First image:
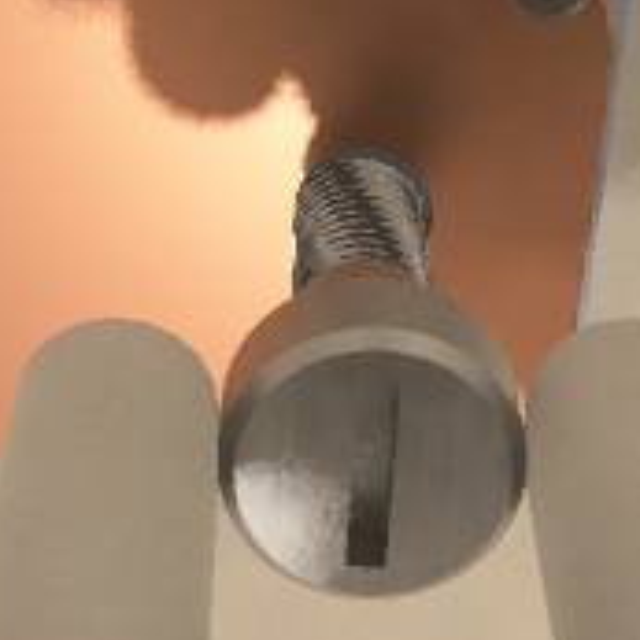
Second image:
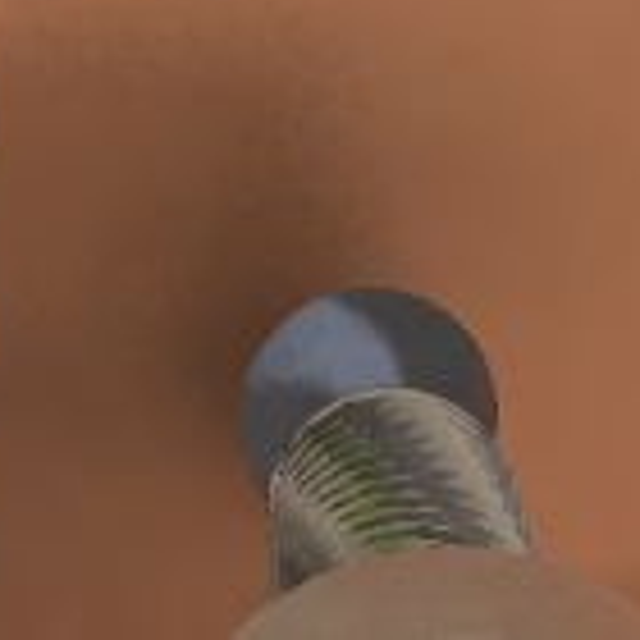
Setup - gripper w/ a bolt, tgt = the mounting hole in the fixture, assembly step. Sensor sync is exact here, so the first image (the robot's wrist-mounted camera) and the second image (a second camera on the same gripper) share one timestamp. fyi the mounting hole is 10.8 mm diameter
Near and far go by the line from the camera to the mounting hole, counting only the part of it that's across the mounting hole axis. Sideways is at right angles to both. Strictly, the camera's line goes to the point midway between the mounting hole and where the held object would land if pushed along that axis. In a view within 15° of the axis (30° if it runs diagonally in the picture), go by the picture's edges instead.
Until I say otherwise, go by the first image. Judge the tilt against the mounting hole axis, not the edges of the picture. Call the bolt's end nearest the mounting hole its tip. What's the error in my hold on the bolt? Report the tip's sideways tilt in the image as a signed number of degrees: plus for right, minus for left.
-6°

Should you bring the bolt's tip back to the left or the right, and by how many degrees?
The right, 6°

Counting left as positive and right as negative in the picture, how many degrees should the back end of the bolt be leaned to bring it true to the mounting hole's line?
6°

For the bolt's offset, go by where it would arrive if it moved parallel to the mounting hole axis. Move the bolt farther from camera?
Yes
